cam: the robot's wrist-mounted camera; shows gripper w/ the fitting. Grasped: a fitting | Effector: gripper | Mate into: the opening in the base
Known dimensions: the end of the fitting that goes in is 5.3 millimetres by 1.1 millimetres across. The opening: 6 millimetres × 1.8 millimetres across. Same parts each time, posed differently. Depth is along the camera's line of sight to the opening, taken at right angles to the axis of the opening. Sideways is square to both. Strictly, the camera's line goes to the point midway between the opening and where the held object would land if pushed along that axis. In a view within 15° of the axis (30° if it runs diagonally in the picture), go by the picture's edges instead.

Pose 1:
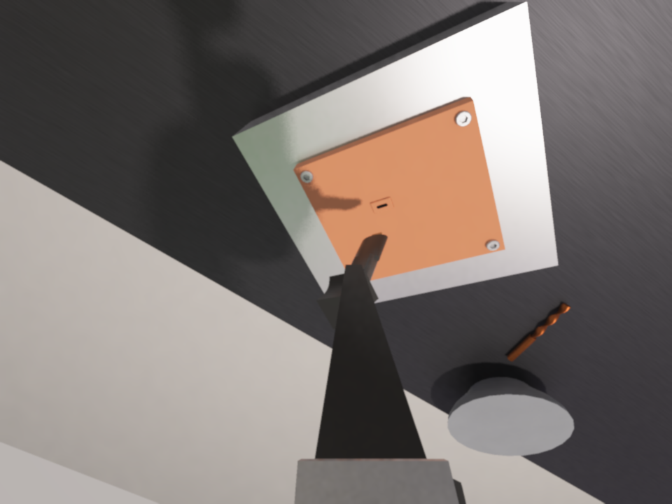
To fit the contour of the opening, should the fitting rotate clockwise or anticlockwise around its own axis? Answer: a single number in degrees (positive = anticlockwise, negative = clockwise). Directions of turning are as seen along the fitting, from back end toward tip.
-3.0

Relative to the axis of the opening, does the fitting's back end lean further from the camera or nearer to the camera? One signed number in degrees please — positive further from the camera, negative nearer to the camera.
-1.4

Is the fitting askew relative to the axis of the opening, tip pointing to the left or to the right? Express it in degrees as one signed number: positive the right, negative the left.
+9.8

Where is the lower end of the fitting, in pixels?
(377, 234)

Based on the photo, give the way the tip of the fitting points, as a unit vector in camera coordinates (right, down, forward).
[0.32, -0.53, 0.78]

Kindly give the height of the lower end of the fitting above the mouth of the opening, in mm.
26.1 mm

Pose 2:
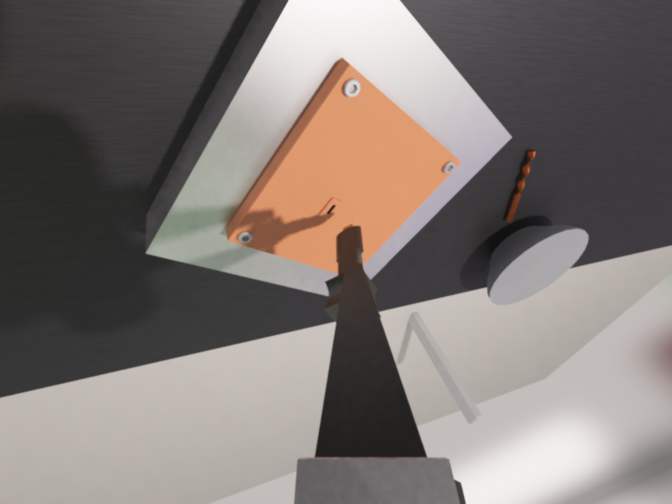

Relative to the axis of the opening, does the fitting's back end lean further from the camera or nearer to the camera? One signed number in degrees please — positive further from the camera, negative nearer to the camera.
-16.3

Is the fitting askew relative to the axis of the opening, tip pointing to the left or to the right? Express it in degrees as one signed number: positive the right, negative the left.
+14.6

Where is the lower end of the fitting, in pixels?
(348, 226)

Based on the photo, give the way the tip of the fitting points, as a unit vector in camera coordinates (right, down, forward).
[0.00, -0.60, 0.80]

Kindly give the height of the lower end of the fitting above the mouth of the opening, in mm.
10.7 mm

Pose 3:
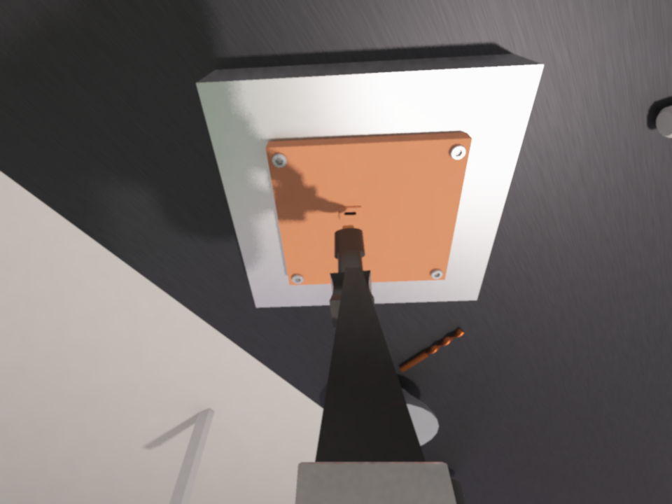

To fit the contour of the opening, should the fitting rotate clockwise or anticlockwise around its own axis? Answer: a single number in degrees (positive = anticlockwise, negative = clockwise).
-2.7

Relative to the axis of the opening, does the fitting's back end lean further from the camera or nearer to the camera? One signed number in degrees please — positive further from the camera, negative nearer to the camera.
+0.2

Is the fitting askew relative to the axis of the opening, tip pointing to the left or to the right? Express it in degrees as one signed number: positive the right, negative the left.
0.0

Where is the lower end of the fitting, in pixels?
(348, 226)

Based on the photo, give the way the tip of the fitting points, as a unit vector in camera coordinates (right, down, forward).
[0.00, -0.61, 0.80]

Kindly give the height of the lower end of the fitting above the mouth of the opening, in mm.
11.0 mm

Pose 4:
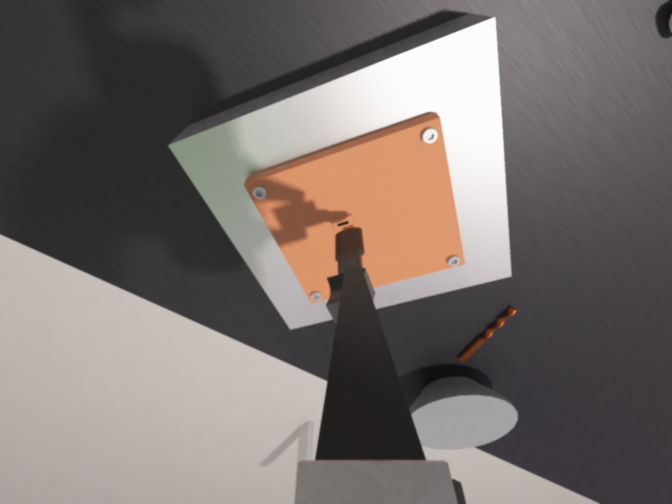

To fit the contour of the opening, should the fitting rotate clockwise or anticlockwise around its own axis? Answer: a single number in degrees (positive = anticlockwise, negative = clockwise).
+0.1

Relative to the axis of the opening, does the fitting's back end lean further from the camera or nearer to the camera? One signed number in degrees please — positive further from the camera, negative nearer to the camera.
0.0

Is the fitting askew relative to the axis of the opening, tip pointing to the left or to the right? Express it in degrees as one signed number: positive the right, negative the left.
0.0

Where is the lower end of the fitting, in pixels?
(348, 226)

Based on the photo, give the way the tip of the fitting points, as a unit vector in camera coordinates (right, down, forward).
[0.00, -0.60, 0.80]

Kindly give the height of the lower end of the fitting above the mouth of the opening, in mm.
7.3 mm

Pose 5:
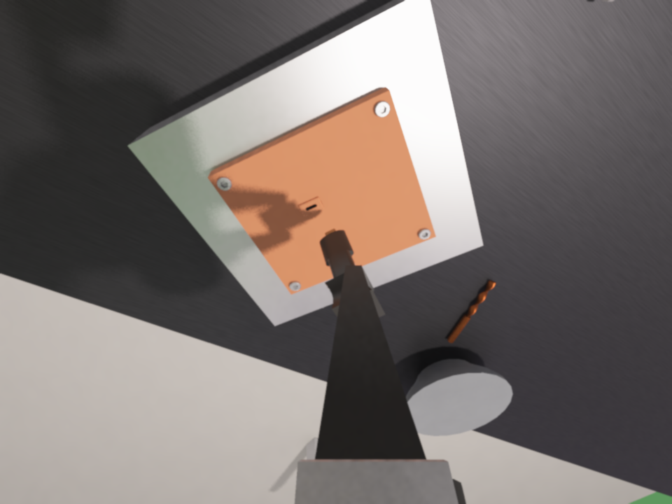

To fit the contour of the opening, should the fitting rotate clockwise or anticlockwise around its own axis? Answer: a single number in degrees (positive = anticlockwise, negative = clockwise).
-0.5

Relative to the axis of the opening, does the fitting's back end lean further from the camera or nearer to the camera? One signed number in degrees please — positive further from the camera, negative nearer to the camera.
-0.1

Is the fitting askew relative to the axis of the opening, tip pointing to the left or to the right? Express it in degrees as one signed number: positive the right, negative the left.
-6.1

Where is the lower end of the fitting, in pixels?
(330, 231)

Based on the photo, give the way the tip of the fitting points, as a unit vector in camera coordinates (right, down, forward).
[-0.20, -0.55, 0.81]

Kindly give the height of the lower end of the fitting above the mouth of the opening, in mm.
15.7 mm

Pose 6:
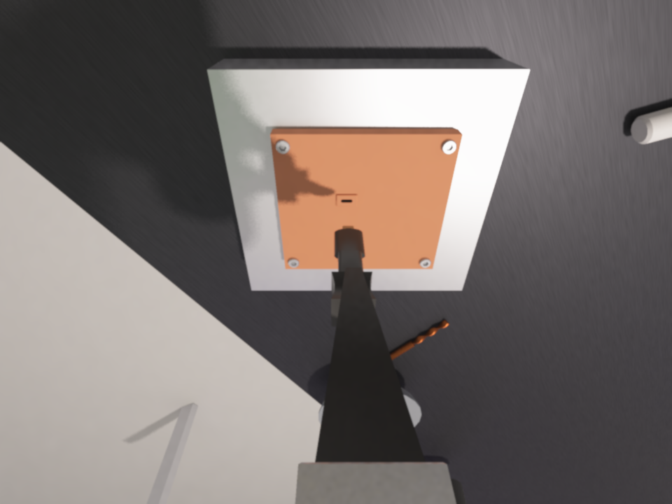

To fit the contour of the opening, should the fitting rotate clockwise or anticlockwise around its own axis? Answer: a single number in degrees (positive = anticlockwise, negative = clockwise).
0.0

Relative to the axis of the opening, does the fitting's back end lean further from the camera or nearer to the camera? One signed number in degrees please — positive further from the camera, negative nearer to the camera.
0.0

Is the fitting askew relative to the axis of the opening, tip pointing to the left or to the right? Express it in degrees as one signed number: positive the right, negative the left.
0.0

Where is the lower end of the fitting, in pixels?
(348, 226)

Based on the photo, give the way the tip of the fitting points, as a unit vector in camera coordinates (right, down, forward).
[0.00, -0.60, 0.80]

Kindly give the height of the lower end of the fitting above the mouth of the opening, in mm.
23.7 mm

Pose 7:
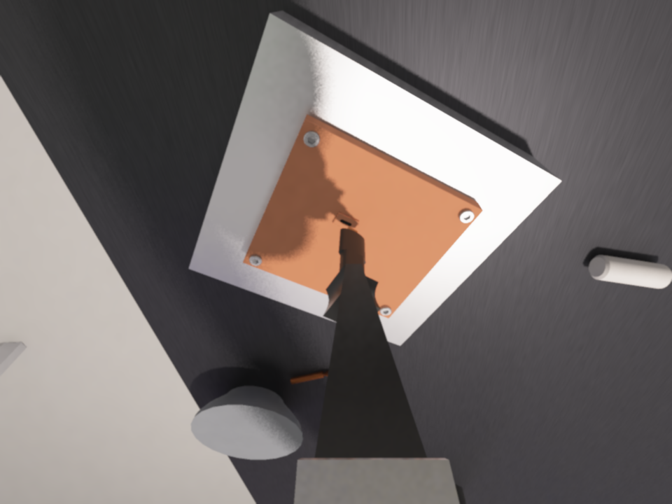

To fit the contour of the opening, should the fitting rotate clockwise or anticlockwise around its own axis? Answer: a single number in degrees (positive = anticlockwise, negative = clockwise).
+3.2

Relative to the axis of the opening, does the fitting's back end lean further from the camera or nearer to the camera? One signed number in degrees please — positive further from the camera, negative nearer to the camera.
-1.2

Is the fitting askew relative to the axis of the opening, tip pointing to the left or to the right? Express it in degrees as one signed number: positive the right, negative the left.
+1.0

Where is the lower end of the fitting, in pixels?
(352, 229)

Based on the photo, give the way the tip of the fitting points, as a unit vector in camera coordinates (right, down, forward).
[0.05, -0.57, 0.82]

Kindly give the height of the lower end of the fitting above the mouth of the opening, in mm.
3.0 mm

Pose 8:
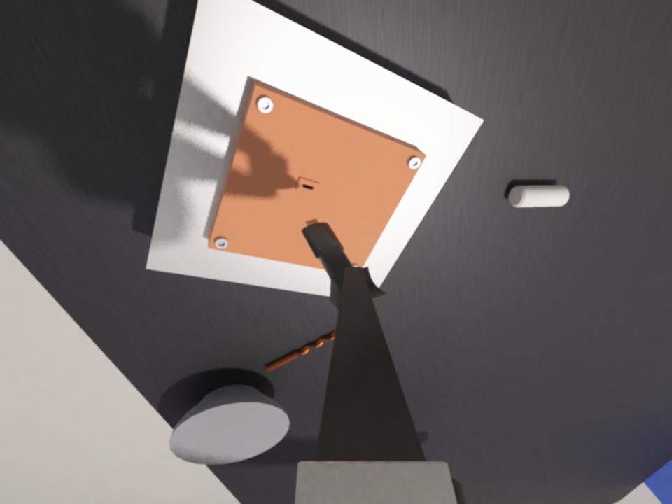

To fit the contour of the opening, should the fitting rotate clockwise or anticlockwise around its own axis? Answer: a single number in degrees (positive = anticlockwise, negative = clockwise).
-24.6

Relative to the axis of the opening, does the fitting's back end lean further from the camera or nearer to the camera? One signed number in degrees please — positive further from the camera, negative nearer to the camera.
+9.2

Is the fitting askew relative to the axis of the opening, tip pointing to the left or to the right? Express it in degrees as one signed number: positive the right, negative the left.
-6.2

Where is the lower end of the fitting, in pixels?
(310, 220)

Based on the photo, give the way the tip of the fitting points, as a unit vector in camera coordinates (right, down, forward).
[-0.40, -0.64, 0.66]

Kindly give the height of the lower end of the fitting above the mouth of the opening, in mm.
21.1 mm
